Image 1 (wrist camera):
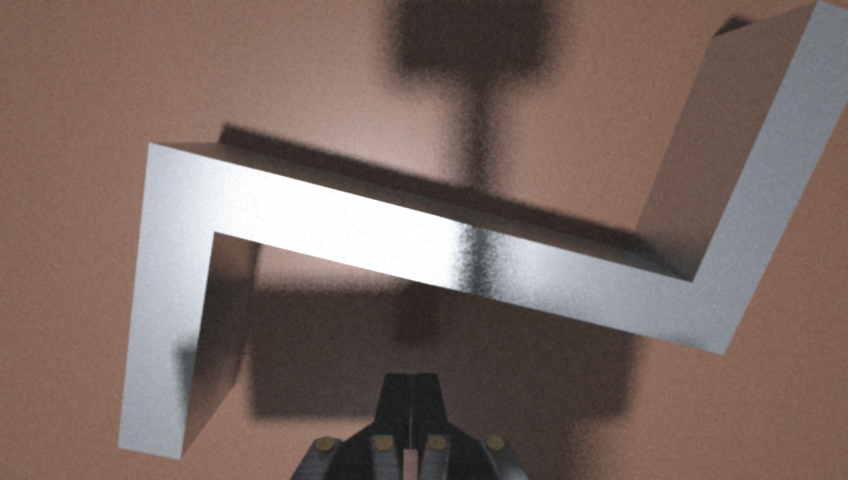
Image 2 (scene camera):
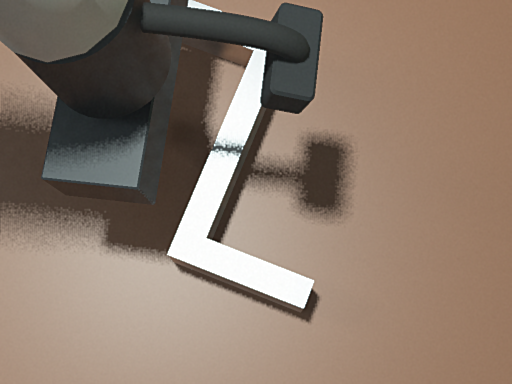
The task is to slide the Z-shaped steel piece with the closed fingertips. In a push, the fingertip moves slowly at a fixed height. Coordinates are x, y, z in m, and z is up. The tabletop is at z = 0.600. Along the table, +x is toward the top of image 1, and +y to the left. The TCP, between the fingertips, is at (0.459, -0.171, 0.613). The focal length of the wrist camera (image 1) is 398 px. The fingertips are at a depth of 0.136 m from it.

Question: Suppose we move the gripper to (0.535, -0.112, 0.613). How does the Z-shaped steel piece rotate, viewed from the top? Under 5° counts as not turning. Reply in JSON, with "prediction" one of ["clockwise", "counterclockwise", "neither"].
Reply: {"prediction": "clockwise"}
